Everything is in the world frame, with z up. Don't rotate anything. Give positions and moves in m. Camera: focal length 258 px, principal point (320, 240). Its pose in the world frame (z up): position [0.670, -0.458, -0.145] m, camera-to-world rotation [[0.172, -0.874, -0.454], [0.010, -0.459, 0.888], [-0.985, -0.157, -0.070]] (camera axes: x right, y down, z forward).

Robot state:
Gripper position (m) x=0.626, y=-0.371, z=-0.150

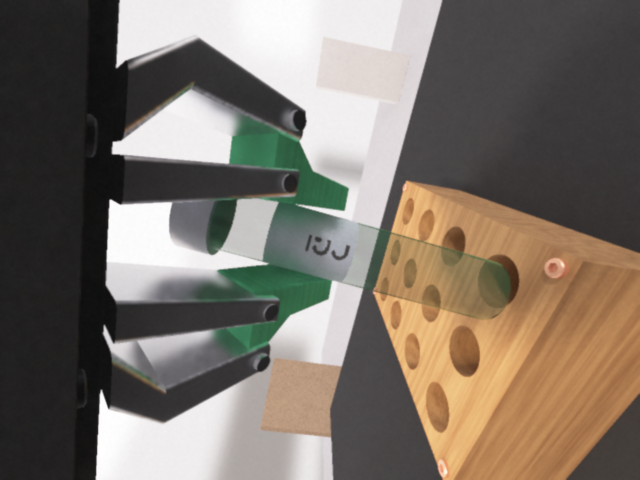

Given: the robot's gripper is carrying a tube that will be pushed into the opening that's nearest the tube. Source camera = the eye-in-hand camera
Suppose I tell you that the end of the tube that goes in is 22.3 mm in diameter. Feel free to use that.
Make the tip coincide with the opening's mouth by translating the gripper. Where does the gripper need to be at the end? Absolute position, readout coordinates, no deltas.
x=0.623, y=-0.358, z=-0.163
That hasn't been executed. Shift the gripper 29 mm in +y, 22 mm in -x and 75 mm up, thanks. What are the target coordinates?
x=0.604, y=-0.342, z=-0.075
